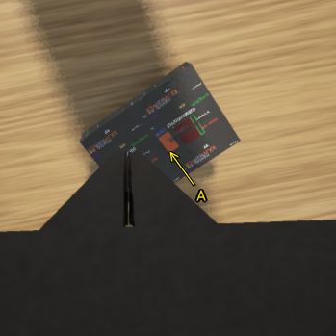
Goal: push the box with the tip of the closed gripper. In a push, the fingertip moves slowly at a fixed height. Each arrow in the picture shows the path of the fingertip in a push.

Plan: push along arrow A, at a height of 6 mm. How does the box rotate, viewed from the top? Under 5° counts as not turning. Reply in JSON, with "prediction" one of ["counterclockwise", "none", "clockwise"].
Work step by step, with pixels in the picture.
The push goes from [194, 184] to [170, 152].
In the picture, it goes mostly up.
The center of mass is at [159, 136].
The push's line passes through the center of mass.
Pushing up, through the center of mass, slides it with almost no turn.
Answer: {"prediction": "none"}
